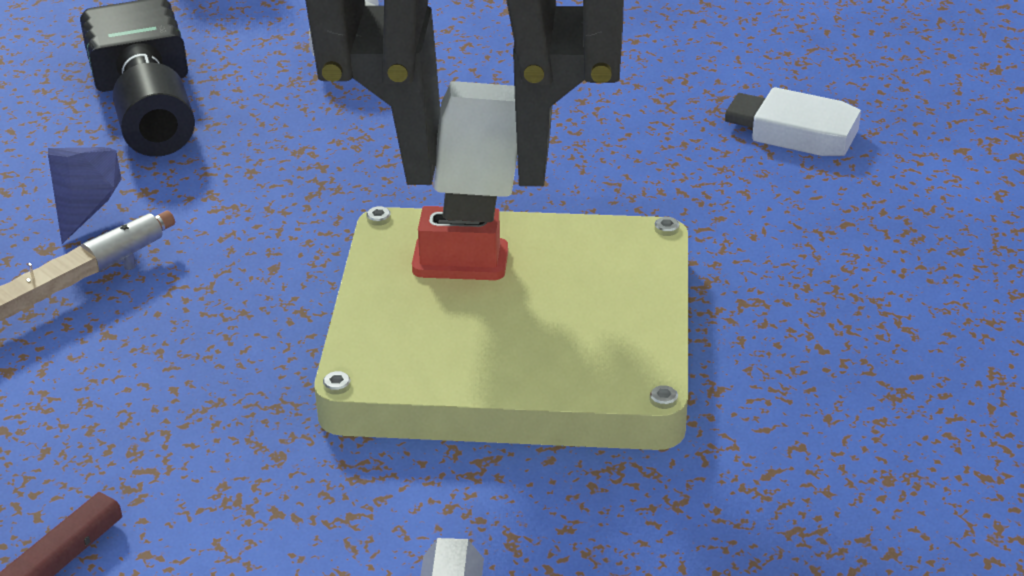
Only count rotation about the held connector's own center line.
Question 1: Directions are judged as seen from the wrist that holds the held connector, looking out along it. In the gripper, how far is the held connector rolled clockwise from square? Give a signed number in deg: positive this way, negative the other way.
-8
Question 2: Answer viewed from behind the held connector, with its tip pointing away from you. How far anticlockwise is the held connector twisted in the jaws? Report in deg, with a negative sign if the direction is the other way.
8
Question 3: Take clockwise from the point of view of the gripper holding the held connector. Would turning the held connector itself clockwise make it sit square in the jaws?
yes
